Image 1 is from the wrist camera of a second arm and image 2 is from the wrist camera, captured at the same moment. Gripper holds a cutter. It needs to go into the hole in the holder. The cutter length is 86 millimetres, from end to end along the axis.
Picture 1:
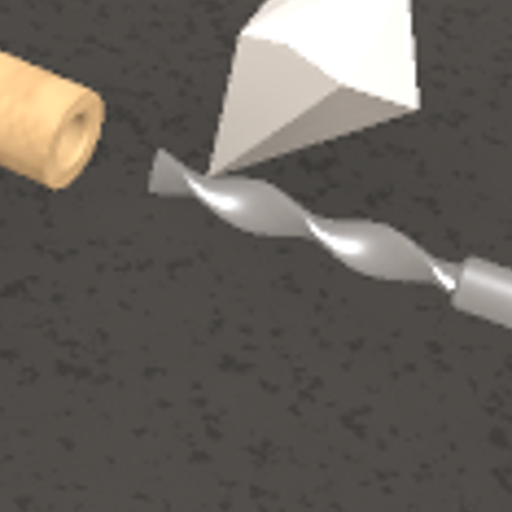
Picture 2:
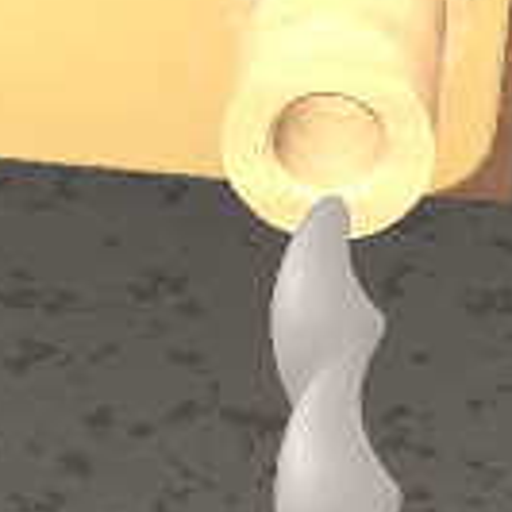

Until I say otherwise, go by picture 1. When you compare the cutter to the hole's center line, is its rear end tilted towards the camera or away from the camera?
Away

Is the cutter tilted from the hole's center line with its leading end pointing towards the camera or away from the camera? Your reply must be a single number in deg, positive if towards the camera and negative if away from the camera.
+5

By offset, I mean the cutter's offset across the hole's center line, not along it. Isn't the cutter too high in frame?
Yes

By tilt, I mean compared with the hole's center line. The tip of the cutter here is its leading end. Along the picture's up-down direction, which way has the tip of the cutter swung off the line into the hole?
Downward

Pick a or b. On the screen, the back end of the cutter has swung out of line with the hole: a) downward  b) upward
b
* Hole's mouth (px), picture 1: (74, 140)
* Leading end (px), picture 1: (155, 170)
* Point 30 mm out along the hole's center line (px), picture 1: (249, 219)
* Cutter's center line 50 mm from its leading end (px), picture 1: (477, 286)
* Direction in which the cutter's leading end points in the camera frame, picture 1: [-0.87, -0.32, 0.38]
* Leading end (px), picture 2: (323, 239)
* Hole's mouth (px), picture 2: (327, 148)
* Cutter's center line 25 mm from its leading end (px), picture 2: (336, 453)
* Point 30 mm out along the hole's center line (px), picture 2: (291, 378)
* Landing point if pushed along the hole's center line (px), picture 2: (338, 142)
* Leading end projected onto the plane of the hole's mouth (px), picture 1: (77, 135)
